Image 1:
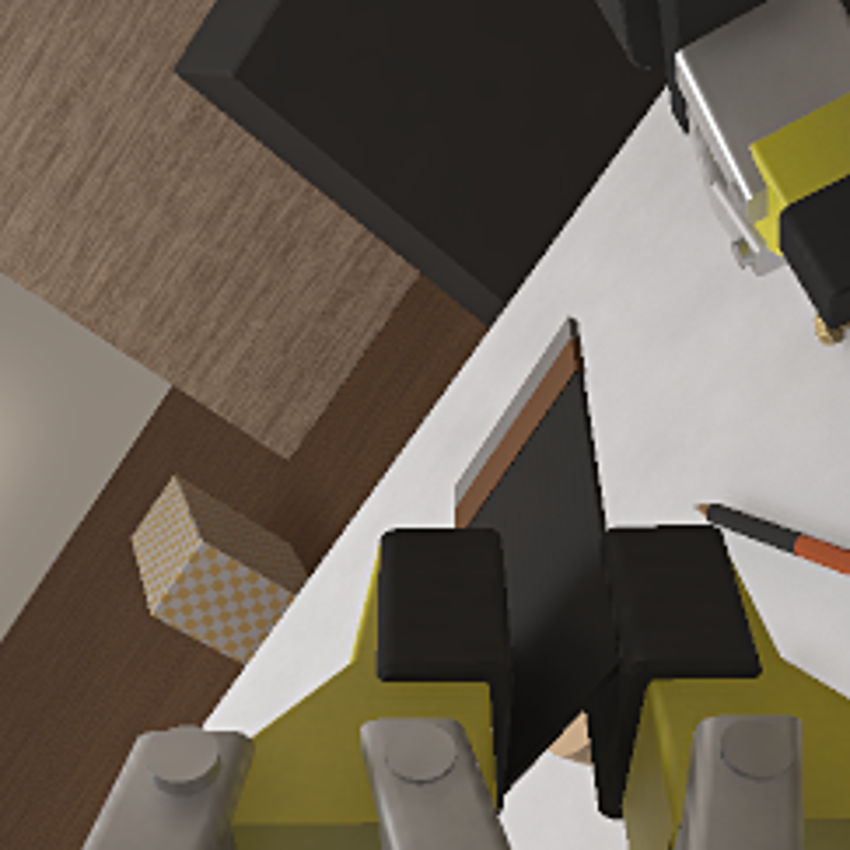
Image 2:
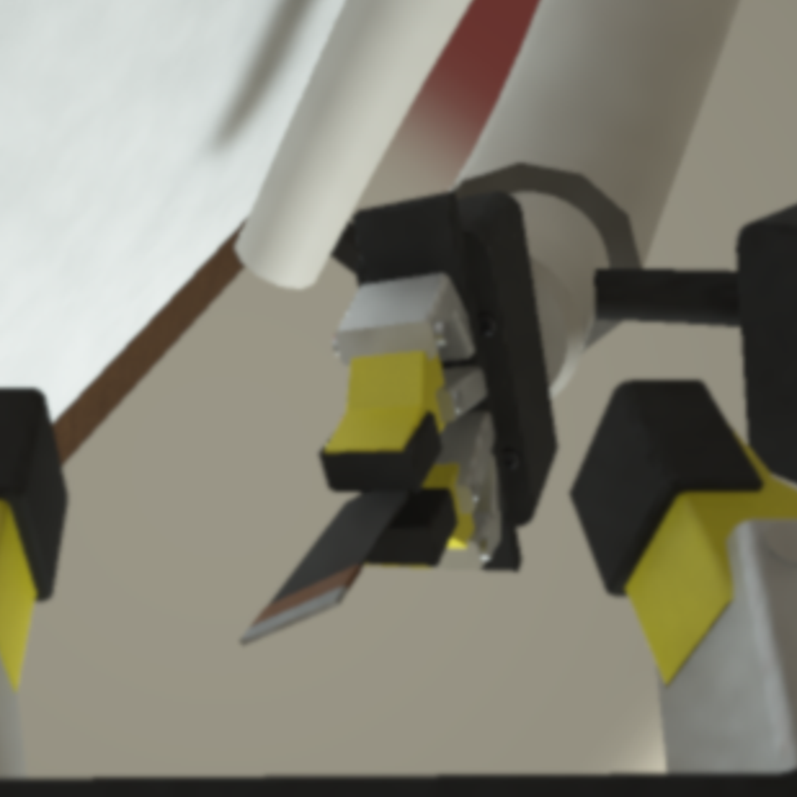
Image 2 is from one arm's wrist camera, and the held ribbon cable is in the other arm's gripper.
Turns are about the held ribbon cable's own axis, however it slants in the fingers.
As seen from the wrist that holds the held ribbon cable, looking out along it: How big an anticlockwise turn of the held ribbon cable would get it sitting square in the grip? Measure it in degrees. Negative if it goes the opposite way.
27

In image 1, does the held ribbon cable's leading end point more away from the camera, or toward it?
away
